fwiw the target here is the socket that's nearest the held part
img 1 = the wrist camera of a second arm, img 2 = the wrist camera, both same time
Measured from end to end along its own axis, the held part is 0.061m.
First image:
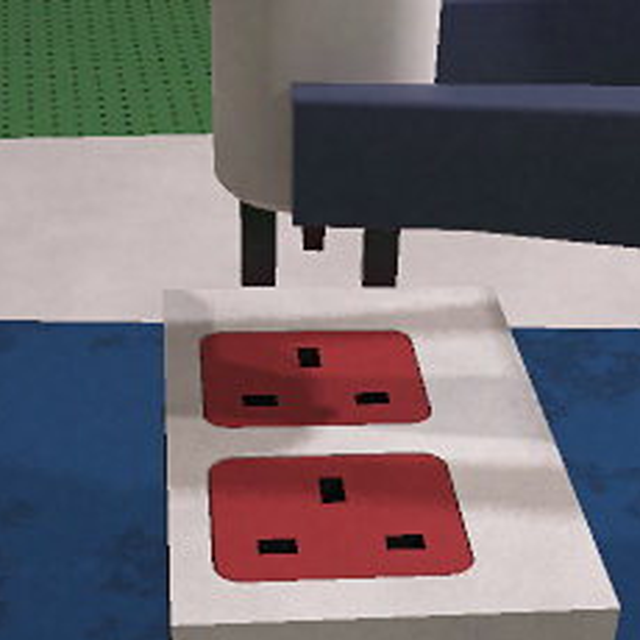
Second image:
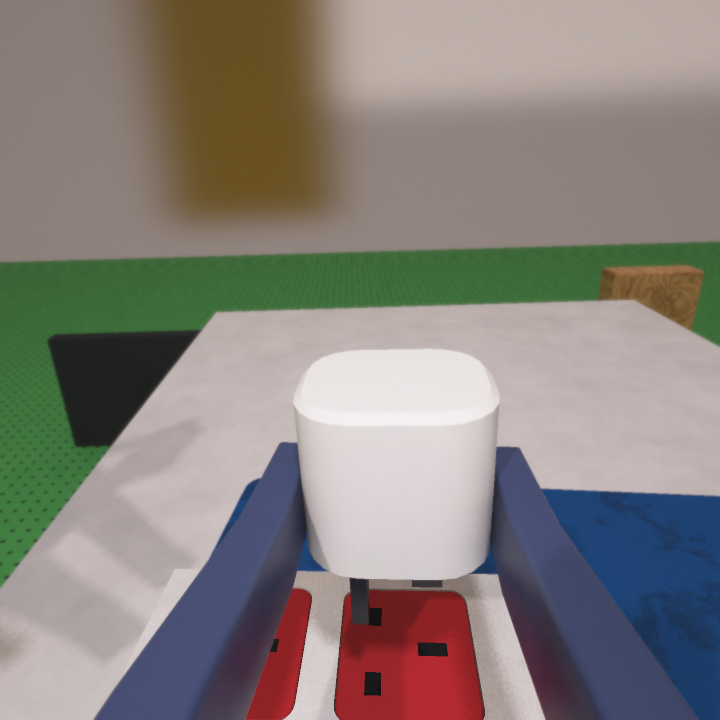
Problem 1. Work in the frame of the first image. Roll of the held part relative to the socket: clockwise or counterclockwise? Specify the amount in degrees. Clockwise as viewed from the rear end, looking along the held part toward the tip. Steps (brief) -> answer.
Across its tip, its midline runs from [239, 259] to [389, 261]
Matched to the socket, that would run from [239, 260] to [389, 260]
So it's rolled about 1° clockwise
So: Clockwise, 1°

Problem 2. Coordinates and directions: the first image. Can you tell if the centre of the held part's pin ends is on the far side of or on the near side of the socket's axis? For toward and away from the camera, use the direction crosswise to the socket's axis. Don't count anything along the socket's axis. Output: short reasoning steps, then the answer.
The first image: tip at [315, 260], socket at [312, 375]
The second image: tip at [399, 582], socket at [406, 648]
Let g be the gap along the axis, d the offset away from the first image's camera, and s the offset to the right in the first image
s ≈ 0.3 mm
In the first image it looks 21.0 mm out along the axis: 0.88 g + 0.48 d = 21.0
In the second image it looks -2.2 mm across the axis (right is positive): 1.0 d - 0.05 s = -2.2
Solving: g = 25.1 mm, d = -2.2 mm
So: Near side

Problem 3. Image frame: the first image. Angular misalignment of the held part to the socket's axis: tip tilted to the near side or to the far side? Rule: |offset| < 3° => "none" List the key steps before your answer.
Tip at [315, 260]
30 mm back along its center line: [319, 95]
If it were straight, that would be at [317, 94]
The difference has a component of 1.0 px to the near side
At about 2.01 px/mm, that's 1.0 / 2.01 = 0.5 mm
Its rear end leans asin(0.5 / 30) = 1° that way, so its tip points to the far side
So: none
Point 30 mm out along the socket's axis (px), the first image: [314, 229]
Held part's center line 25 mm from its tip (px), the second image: [397, 507]
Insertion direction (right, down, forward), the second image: [0.03, 0.93, 0.38]
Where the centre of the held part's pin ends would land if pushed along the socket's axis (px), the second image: [398, 648]
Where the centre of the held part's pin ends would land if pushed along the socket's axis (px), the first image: [313, 381]
